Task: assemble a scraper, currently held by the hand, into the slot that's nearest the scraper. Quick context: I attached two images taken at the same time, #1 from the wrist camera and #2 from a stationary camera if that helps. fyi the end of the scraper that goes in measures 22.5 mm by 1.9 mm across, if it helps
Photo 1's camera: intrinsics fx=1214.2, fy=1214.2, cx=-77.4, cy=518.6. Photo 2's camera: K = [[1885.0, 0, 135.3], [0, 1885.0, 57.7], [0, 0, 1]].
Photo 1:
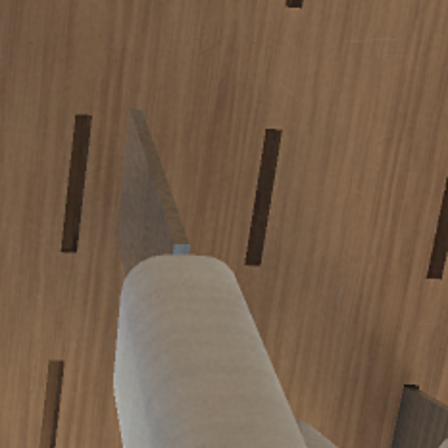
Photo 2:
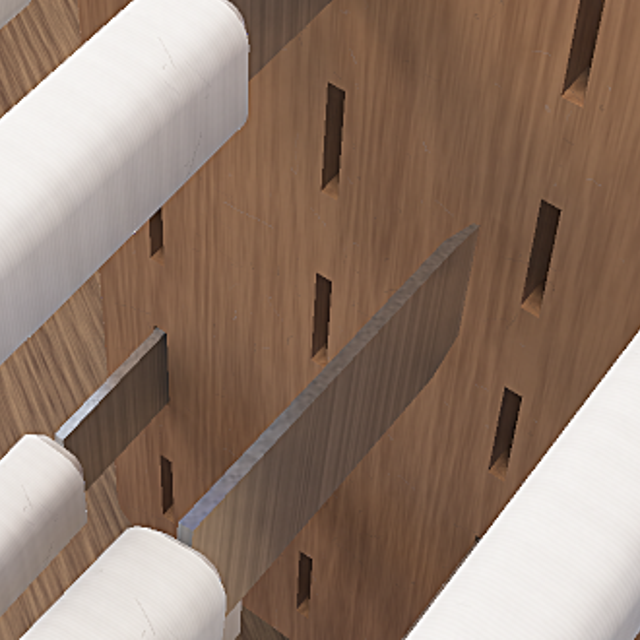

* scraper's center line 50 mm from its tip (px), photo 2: x=269, y=498
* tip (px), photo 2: x=465, y=280
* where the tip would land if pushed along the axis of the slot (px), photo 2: x=489, y=252
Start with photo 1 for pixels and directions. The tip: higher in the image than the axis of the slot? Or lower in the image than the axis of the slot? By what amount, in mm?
higher, 4 mm
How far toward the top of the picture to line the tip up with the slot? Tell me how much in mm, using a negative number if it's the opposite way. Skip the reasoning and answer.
-4
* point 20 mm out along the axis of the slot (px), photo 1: x=93, y=193
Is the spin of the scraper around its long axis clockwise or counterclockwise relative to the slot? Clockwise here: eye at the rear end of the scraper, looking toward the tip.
counterclockwise
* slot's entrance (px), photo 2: x=540, y=260
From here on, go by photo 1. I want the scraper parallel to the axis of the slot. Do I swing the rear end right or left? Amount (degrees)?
right, 4°
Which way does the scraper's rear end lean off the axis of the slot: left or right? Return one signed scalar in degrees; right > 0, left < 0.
-4
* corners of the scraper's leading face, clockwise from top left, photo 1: x=128, y=108, x=133, y=108, x=124, y=219, x=118, y=219
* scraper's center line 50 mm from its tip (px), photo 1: x=156, y=275
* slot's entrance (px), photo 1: x=76, y=184
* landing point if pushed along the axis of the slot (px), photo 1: x=120, y=163
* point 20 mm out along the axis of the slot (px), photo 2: x=457, y=360
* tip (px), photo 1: x=126, y=165
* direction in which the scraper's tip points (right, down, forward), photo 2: [0.58, -0.42, 0.70]
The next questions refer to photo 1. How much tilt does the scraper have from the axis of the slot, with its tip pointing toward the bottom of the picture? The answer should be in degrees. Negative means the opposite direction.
-14
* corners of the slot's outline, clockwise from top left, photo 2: x=541, y=198, x=561, y=209, x=538, y=317, x=520, y=307
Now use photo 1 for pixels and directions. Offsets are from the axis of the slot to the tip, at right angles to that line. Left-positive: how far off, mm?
-8 mm
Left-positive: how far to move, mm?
8 mm
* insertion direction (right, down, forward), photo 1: [-0.02, -0.33, 0.94]
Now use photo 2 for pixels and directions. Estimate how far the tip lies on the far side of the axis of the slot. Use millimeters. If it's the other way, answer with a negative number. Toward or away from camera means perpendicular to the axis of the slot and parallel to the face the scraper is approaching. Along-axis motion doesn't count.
6
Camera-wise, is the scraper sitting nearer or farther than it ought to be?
farther
